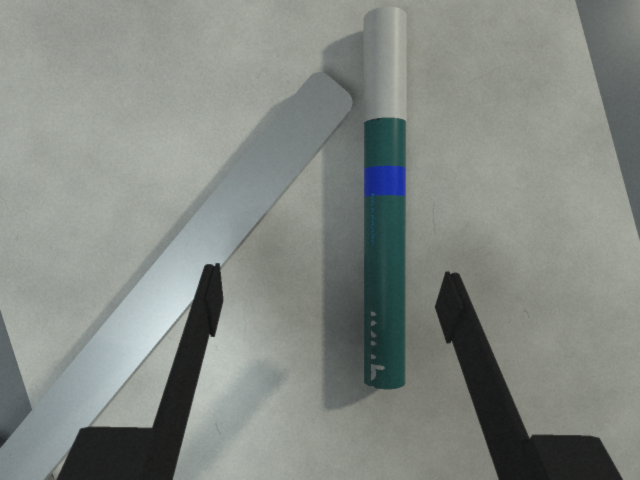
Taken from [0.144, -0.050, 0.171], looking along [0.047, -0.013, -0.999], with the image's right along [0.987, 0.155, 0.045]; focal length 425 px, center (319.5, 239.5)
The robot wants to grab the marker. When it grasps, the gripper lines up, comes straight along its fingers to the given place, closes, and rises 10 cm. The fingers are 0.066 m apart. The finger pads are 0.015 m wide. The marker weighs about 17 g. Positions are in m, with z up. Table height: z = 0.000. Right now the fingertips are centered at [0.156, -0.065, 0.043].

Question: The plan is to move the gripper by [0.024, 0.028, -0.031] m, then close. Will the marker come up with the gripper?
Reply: Yes.

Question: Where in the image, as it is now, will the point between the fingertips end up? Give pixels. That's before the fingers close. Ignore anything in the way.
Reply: [399, 212]

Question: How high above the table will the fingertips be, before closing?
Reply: 0.012 m
